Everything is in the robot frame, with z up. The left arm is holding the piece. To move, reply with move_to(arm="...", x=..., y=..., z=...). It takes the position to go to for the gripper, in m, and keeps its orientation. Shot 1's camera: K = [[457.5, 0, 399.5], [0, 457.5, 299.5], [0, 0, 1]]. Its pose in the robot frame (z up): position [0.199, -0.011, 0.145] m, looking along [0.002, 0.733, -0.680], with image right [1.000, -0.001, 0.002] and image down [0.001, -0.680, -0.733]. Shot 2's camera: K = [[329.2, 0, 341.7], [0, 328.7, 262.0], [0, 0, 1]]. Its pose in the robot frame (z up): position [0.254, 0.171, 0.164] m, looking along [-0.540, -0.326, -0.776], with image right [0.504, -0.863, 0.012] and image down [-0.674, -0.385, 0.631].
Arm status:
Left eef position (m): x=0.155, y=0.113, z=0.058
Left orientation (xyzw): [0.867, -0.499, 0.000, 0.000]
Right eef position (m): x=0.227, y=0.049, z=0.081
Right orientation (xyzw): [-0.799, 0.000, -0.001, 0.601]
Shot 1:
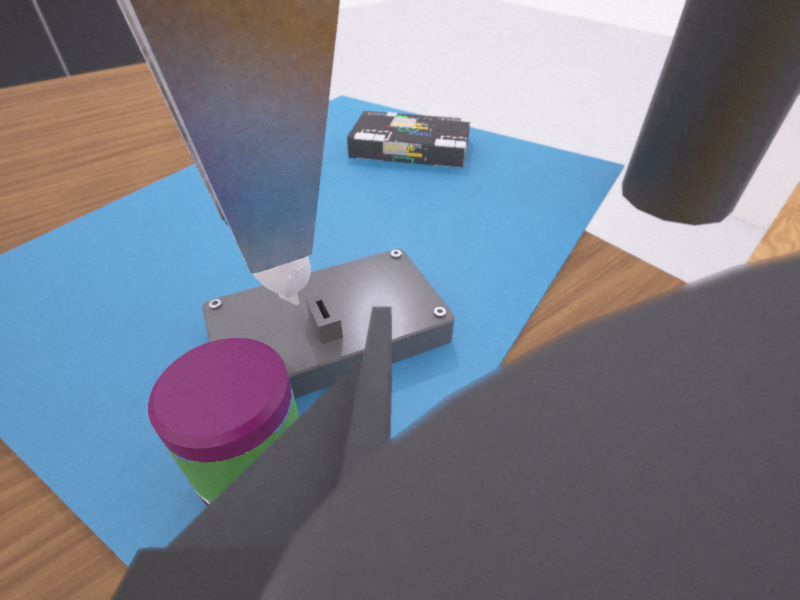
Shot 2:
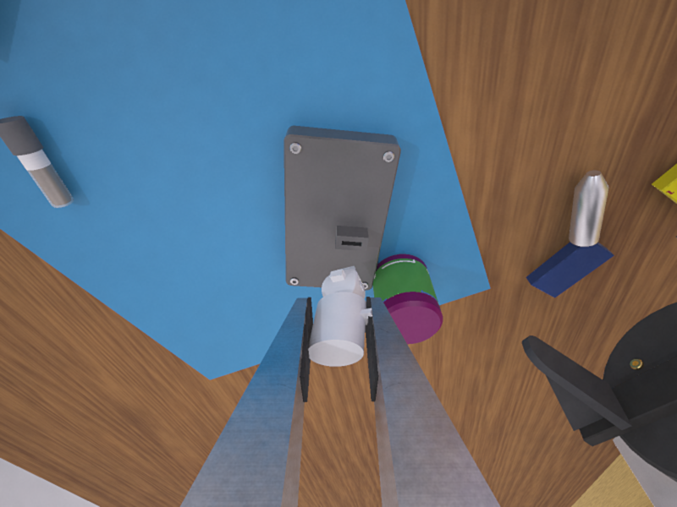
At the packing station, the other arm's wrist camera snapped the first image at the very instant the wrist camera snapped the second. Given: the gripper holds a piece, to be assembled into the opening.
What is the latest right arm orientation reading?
[-0.799, 0.000, -0.001, 0.601]
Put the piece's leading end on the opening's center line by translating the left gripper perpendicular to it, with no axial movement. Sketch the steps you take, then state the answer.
Now at x=0.155, y=0.113, z=0.058
Move by x=0.011, y=0.003, z=0.000
x: 0.155 + 0.011 = 0.166
y: 0.113 + 0.003 = 0.116
z: 0.058 + 0.000 = 0.058
Answer: move_to(arm="left", x=0.166, y=0.116, z=0.058)
